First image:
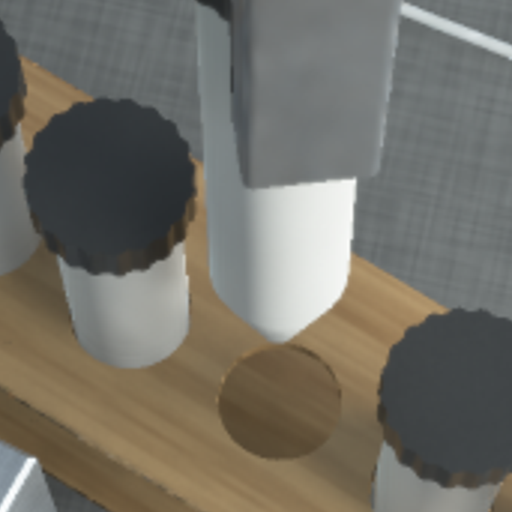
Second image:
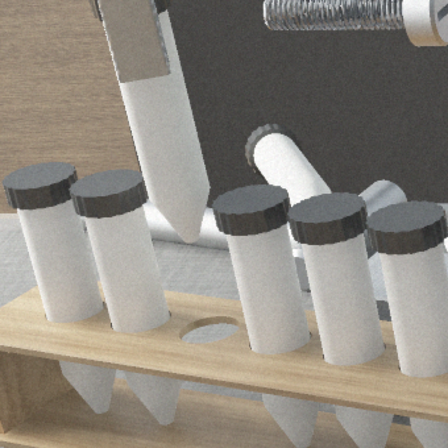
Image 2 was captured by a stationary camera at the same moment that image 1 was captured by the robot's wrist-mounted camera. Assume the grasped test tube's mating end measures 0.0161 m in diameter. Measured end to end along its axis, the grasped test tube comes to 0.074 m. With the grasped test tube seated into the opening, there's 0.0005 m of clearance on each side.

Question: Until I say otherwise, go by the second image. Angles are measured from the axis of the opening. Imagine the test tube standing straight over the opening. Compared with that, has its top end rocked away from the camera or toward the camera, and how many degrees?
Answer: Toward the camera, 8 degrees.
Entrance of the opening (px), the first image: [279, 400]
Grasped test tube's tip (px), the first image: [277, 328]
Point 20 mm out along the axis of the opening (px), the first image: [282, 348]
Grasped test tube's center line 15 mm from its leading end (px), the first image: [278, 263]
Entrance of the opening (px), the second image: [209, 329]
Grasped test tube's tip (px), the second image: [191, 239]
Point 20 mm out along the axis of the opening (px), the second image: [194, 263]
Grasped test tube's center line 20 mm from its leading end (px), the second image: [175, 174]
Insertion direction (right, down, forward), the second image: [0.10, 0.86, 0.51]
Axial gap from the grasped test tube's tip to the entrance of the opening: 27.0 mm
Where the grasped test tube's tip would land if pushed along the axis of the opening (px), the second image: [212, 329]
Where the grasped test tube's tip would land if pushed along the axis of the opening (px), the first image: [274, 402]
